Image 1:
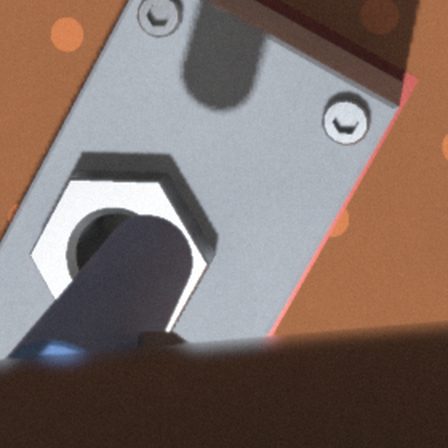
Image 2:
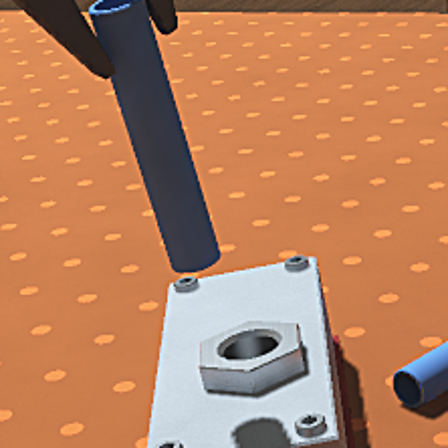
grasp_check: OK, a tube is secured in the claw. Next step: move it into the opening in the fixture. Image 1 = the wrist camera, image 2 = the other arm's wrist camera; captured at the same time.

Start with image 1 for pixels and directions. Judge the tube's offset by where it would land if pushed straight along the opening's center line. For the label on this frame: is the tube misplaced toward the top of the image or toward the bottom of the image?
Top
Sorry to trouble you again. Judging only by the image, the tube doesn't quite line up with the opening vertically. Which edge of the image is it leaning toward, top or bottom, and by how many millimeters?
Top, 8.5 mm
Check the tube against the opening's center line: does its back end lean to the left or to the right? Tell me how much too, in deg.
4.6° right
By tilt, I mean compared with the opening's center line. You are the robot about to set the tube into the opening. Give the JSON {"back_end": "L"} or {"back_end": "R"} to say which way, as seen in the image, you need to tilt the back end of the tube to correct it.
{"back_end": "L"}
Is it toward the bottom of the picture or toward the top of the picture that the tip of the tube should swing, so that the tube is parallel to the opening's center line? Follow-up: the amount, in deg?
3.3° up
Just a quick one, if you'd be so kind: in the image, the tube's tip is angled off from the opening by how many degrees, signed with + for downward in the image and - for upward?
+3.3°
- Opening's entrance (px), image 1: (116,259)
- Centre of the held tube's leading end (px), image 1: (149,259)
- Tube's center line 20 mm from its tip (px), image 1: (124,297)
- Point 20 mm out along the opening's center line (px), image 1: (81,299)
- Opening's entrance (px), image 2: (249,344)
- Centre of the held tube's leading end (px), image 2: (196,260)
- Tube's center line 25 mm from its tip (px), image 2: (163,156)
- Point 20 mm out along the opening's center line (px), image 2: (231,267)
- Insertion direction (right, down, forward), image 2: [0.18, 0.88, 0.45]
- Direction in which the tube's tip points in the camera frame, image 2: [0.22, 0.83, 0.52]
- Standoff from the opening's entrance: 0.0285 m
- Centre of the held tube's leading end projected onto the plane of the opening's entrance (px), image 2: (224,373)
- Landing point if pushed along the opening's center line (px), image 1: (190,208)
